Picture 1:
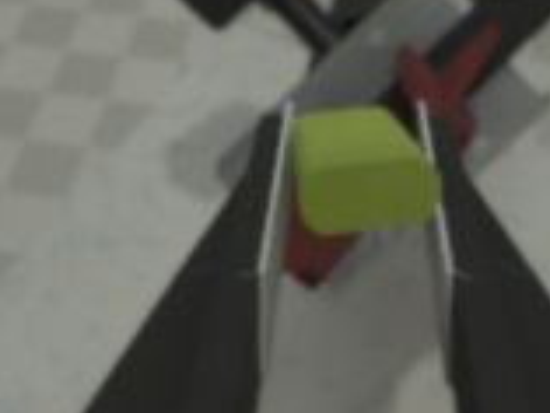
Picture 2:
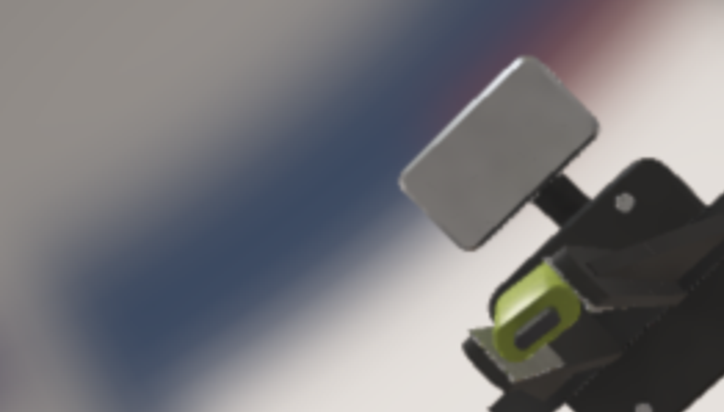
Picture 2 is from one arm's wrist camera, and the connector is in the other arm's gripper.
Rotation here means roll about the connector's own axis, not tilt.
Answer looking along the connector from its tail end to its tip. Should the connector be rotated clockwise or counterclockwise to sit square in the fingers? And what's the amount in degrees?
5.9° clockwise

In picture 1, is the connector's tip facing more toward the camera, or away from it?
away
